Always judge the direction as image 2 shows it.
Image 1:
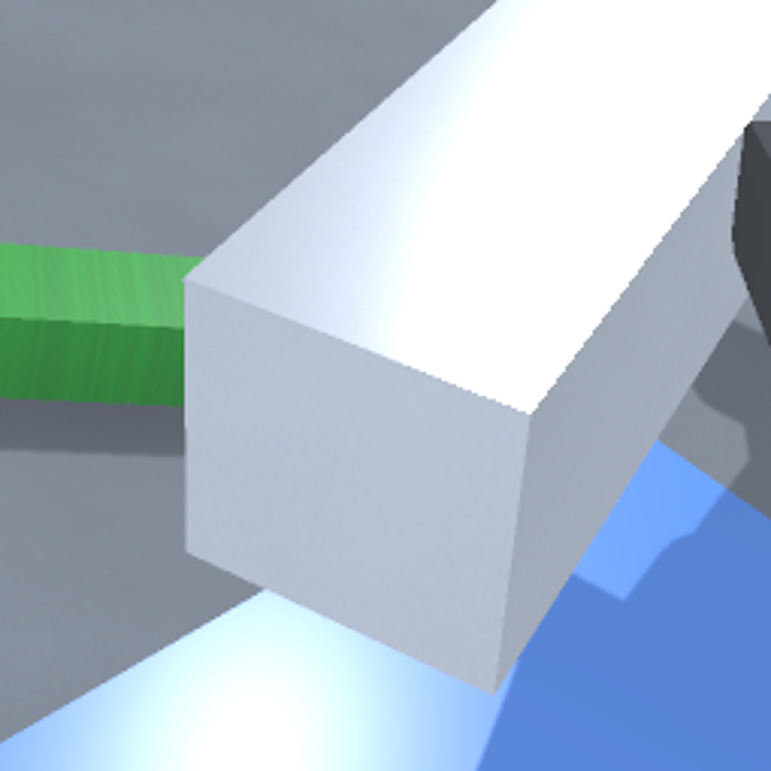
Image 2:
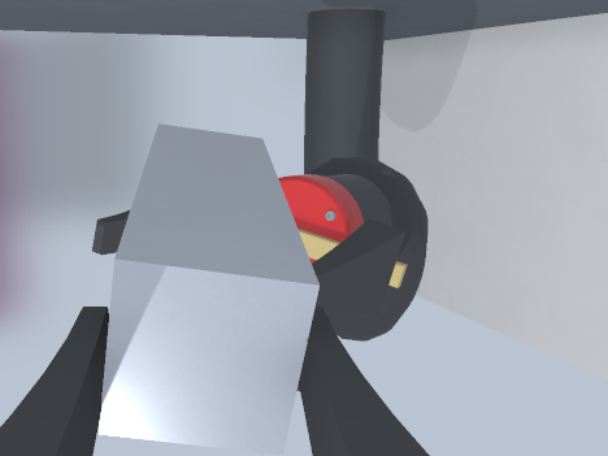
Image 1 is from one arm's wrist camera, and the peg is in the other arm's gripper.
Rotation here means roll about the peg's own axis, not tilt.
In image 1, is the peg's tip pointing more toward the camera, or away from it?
Toward
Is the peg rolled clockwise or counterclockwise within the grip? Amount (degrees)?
Clockwise, 8°
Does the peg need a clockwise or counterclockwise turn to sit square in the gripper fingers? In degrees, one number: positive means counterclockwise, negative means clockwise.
8
